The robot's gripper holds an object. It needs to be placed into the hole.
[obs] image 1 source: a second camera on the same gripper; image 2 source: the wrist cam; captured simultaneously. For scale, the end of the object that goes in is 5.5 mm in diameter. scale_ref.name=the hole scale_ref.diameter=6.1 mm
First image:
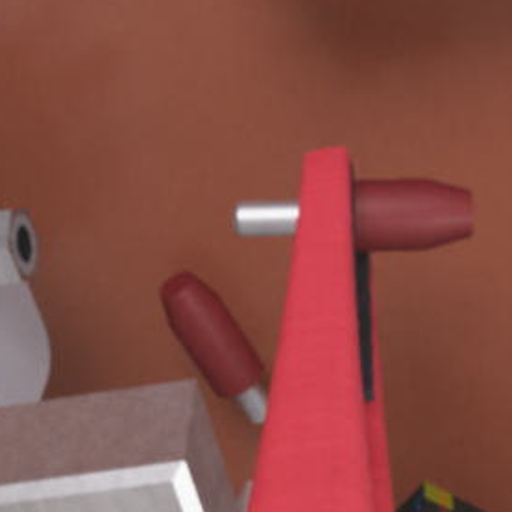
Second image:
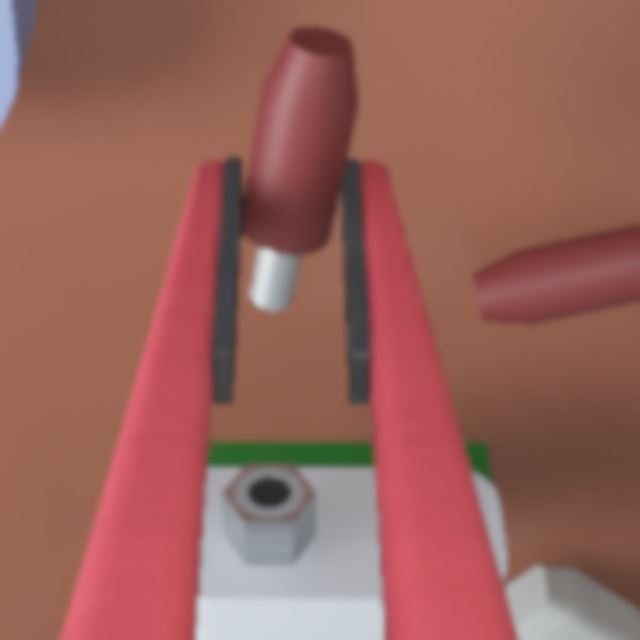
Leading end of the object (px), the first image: [235, 219]
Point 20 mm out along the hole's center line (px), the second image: [268, 385]
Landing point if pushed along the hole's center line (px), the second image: [272, 494]
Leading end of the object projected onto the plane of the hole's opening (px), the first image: [24, 247]

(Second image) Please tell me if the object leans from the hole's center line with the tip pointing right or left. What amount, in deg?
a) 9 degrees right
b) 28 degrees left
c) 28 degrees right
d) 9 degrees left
d

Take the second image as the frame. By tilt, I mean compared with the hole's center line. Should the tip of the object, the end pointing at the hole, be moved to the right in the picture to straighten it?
Yes

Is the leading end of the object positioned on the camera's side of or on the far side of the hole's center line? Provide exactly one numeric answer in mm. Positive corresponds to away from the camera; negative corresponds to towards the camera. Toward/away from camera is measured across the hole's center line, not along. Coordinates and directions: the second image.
-0.4

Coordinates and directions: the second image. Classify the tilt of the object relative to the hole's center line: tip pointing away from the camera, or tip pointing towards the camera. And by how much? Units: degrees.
Towards, 2 degrees
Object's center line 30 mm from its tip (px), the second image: [311, 91]
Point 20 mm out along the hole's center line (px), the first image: [145, 227]
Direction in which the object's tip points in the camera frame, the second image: [-0.16, 0.84, 0.52]
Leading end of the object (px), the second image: [271, 301]
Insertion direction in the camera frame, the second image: [0.00, 0.83, 0.56]

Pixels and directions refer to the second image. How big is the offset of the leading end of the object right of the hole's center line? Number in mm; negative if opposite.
0.4
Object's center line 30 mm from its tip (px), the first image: [429, 214]
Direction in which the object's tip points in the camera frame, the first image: [-1.00, 0.02, 0.02]
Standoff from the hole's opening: 34.5 mm
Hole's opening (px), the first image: [24, 244]
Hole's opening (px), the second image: [269, 492]

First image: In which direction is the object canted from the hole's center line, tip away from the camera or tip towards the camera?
Towards
